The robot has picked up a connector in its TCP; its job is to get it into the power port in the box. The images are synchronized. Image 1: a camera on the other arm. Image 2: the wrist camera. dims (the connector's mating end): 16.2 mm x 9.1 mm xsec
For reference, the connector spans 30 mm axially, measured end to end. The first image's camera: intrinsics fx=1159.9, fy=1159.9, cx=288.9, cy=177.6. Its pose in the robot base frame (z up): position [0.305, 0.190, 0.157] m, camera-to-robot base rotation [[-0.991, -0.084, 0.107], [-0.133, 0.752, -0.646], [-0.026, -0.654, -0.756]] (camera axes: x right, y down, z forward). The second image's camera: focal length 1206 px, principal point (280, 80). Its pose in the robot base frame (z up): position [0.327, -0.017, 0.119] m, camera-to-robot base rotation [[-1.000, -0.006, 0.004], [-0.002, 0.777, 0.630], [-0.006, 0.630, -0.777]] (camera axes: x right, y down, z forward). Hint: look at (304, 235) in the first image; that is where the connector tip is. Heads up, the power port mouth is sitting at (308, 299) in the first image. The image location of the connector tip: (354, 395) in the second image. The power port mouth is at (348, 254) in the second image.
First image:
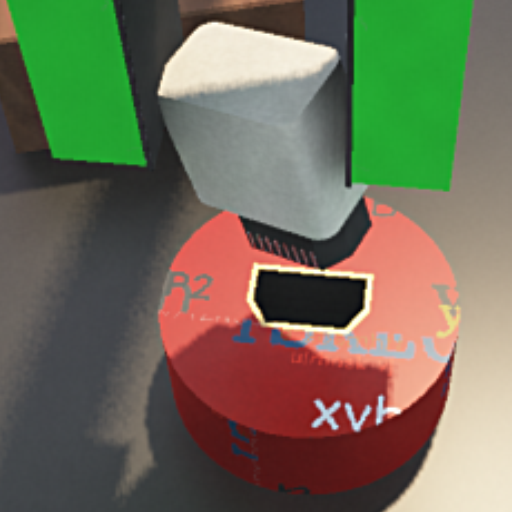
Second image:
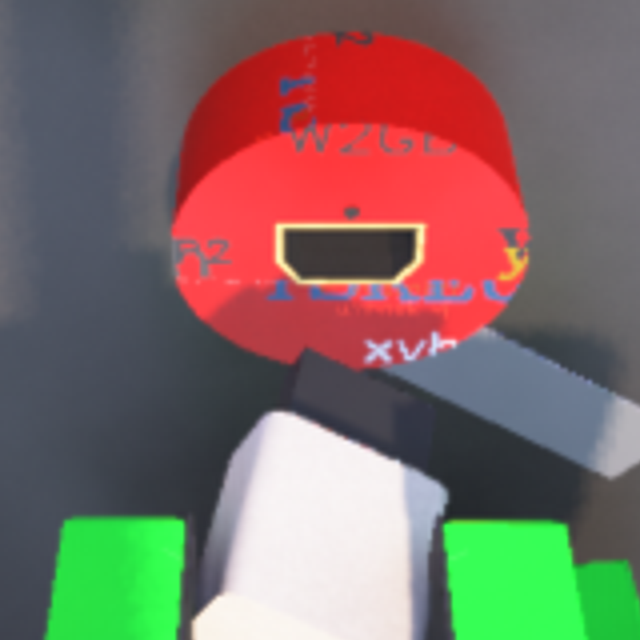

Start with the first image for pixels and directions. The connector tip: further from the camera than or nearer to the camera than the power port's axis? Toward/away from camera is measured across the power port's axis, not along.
Nearer
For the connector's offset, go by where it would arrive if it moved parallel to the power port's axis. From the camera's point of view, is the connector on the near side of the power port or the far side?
The near side.
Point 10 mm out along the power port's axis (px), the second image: (352, 318)
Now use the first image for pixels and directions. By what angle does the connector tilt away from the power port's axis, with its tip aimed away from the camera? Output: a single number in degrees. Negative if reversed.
-2
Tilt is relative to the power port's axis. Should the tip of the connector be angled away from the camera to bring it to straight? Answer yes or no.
yes
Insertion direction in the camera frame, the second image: [0.01, -0.63, 0.78]
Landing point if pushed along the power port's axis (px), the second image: (347, 270)
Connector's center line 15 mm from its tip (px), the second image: (328, 514)
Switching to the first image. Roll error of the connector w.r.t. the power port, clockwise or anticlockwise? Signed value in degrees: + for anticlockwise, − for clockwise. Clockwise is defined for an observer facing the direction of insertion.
-23
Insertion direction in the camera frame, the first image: [0.03, 0.65, 0.76]
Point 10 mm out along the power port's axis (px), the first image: (307, 258)
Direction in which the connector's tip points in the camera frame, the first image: [0.24, 0.66, 0.71]
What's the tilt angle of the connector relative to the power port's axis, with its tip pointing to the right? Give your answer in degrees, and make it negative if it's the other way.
12
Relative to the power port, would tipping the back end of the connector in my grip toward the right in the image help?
Yes
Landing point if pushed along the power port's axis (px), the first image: (306, 314)
